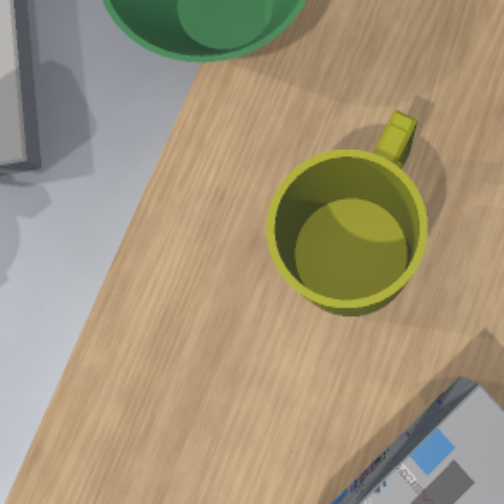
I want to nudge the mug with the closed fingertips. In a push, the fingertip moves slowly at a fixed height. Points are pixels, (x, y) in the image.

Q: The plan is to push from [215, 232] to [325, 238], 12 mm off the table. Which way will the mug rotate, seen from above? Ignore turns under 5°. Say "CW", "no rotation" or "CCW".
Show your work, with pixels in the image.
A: In the image, it goes mostly right.
The center of mass is at [355, 232]. Projected to the push's height, it's at [356, 240].
The push's line passes through the center of mass.
Pushing right, through the center of mass, slides it with almost no turn.
Answer: no rotation
